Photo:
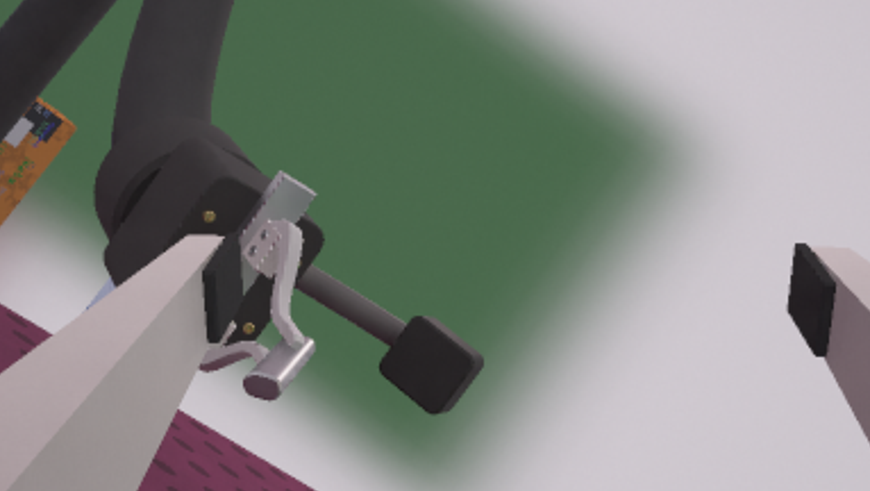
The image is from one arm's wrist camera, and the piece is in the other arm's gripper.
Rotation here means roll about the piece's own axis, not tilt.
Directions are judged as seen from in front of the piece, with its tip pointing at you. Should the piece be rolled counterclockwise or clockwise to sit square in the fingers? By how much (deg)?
clockwise, 21 deg
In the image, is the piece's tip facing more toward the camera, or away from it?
toward
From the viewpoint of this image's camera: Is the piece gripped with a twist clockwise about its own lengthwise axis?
no
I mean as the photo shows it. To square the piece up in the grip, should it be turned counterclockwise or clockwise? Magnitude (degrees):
clockwise, 21 deg
